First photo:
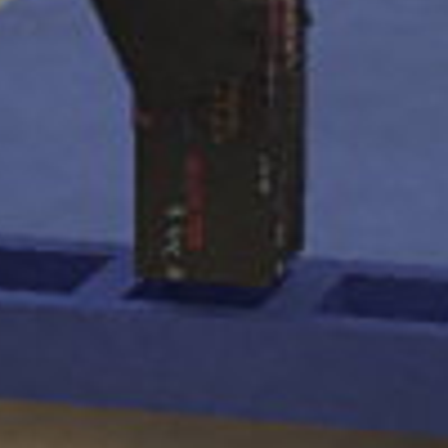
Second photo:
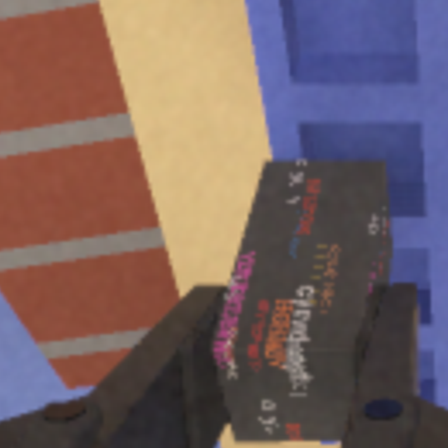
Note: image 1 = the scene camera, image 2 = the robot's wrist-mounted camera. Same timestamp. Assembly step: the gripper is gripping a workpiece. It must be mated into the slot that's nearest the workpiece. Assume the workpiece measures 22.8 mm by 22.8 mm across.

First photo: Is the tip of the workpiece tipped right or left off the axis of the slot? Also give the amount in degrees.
0°
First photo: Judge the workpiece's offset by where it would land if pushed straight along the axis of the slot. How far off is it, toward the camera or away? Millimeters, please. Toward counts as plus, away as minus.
+7.0 mm
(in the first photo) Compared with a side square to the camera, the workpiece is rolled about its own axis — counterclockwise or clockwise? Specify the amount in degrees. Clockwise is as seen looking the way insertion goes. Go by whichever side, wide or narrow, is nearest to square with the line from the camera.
clockwise, 17°
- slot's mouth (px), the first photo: (209, 283)
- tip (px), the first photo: (221, 263)
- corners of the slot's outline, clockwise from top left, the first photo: (120, 299), (164, 259), (296, 269), (258, 309)
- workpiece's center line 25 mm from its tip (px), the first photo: (221, 117)
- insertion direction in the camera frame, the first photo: [-0.02, 0.99, 0.17]
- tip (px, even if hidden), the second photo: (331, 204)
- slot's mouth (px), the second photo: (364, 171)
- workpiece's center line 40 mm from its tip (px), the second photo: (301, 362)
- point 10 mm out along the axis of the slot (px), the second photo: (359, 203)
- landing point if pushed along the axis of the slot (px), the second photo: (334, 186)
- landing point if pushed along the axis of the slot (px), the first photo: (221, 296)
